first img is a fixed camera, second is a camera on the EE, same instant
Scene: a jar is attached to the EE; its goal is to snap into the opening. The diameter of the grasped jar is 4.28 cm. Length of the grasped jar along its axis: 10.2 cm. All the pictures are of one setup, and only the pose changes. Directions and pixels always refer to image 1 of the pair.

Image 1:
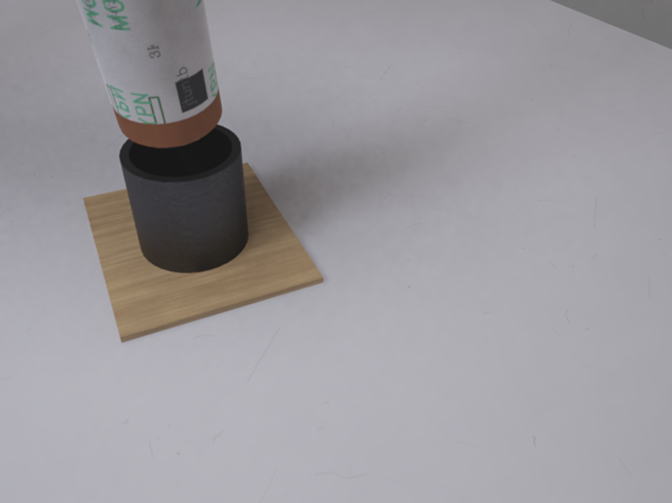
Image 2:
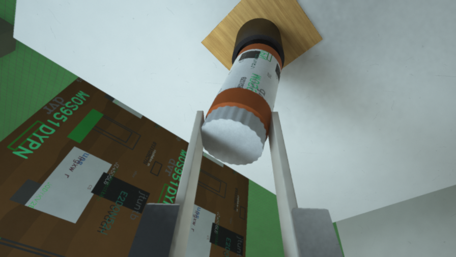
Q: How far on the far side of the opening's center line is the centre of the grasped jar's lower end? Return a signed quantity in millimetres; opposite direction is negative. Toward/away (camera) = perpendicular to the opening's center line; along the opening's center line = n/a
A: 2.2

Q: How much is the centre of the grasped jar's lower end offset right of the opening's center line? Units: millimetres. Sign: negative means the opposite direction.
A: -1.8

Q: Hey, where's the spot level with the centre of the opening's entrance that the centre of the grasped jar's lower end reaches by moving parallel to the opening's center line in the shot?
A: (176, 146)

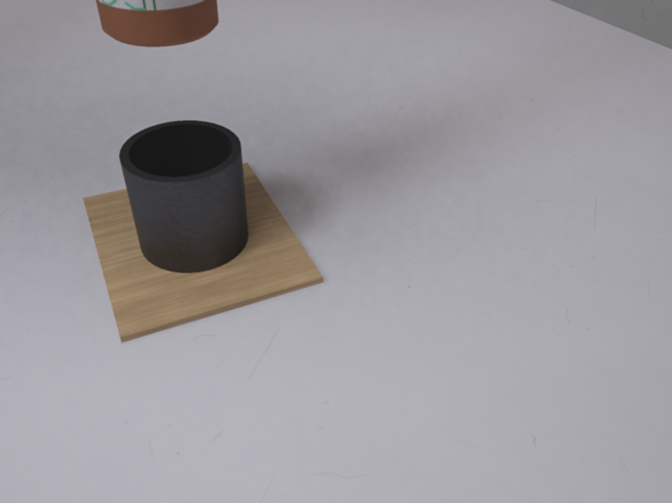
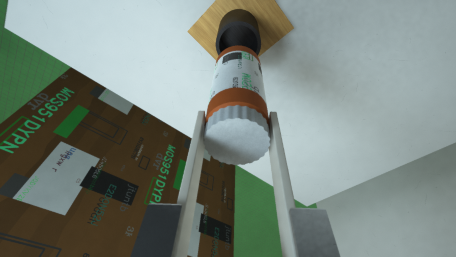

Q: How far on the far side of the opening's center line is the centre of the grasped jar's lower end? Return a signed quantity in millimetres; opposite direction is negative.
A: 0.0

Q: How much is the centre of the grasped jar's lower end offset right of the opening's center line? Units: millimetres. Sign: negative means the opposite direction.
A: 0.0

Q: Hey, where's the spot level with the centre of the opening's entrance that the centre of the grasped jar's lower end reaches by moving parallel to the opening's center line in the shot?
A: (181, 148)

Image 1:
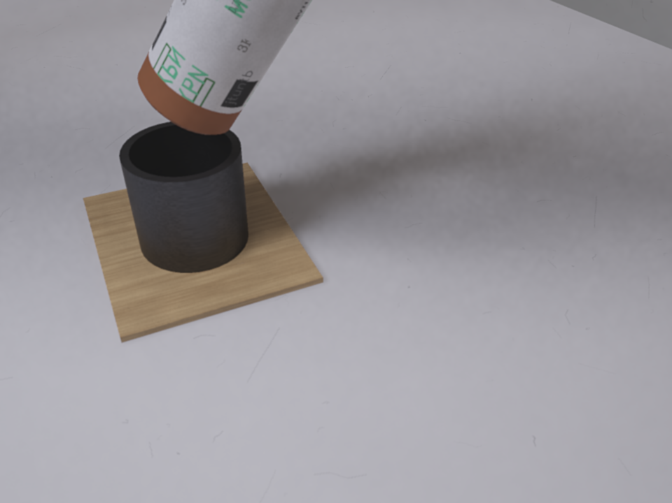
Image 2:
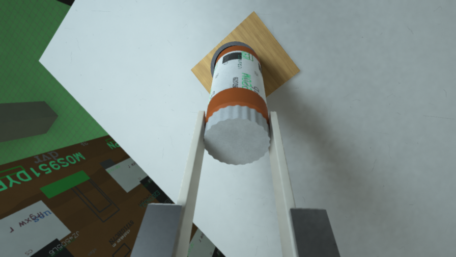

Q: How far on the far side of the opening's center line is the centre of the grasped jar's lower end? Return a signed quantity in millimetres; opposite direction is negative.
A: 5.3

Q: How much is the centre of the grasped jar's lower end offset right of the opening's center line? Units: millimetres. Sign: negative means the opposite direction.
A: 4.5

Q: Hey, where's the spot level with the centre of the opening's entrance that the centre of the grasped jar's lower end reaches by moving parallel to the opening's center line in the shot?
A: (190, 141)

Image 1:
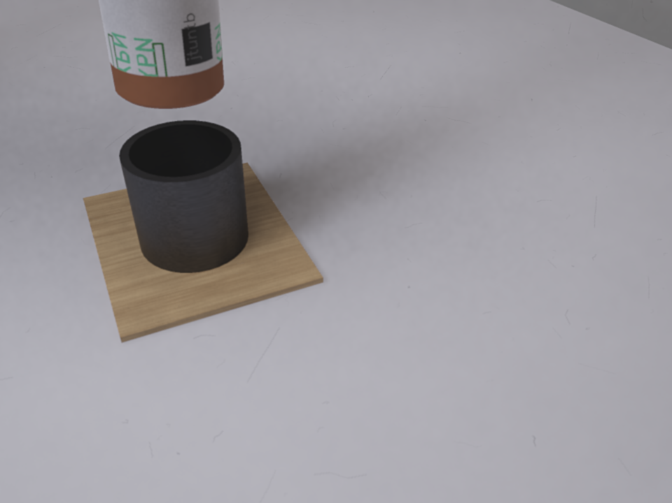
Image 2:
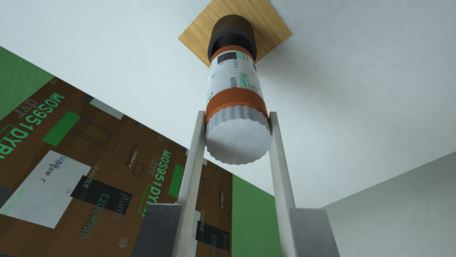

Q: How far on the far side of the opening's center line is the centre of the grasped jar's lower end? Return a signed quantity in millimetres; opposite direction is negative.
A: 0.1

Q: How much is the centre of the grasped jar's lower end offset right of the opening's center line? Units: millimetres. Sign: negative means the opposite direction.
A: -0.2

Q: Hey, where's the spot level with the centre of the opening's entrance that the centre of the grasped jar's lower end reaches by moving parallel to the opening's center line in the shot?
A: (180, 148)

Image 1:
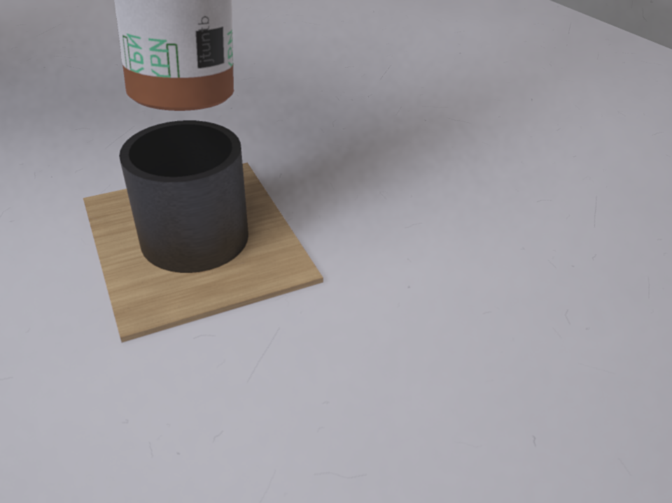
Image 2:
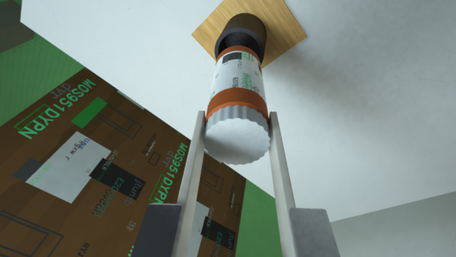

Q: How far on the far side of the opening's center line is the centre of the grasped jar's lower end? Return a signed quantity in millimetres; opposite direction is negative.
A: 1.1

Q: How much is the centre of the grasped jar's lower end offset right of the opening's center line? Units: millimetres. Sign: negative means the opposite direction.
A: 3.4

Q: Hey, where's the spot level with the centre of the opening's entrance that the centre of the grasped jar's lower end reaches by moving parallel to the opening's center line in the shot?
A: (188, 146)
